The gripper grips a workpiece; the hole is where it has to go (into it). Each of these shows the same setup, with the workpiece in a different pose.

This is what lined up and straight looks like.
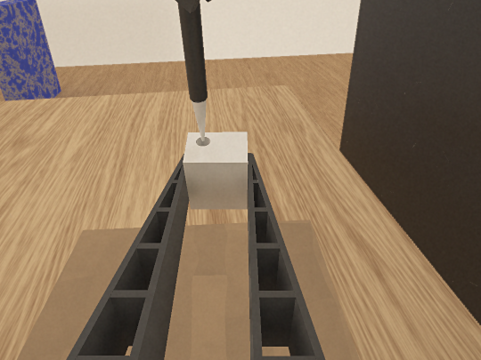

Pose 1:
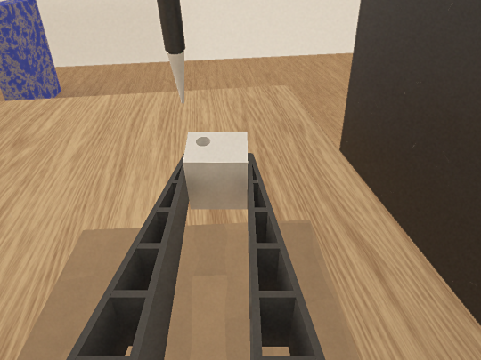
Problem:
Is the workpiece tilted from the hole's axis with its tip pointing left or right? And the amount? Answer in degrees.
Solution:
0.0°

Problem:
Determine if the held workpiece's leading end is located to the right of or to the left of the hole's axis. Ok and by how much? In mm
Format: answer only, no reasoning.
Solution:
7.3 mm left

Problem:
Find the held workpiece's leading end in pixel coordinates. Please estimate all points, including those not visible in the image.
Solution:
(182, 102)
